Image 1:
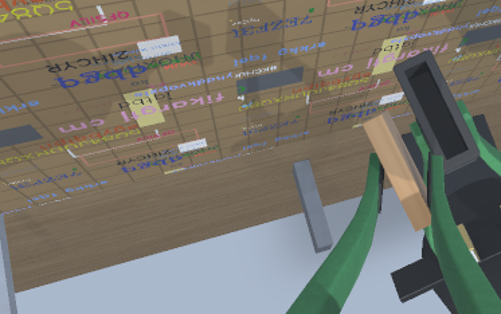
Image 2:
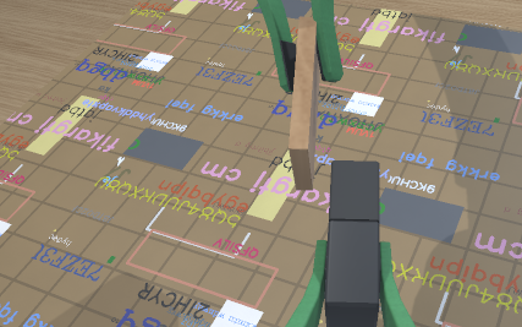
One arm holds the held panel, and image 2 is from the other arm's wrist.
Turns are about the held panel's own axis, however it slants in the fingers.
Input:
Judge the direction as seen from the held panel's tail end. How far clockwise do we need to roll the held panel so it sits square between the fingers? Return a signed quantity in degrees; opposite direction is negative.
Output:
29
